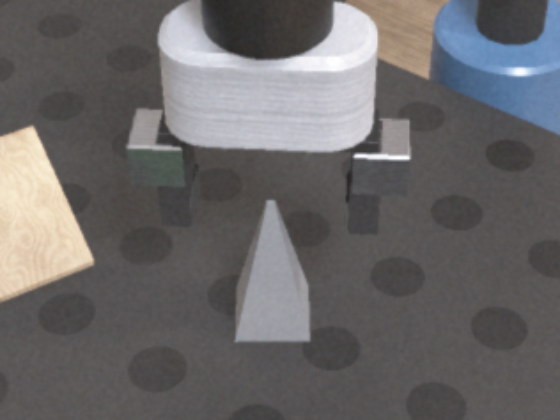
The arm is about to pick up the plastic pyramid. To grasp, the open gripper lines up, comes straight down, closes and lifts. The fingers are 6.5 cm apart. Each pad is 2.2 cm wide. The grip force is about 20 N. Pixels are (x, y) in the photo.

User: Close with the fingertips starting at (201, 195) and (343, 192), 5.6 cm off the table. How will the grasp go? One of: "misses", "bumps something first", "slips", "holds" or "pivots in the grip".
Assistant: misses
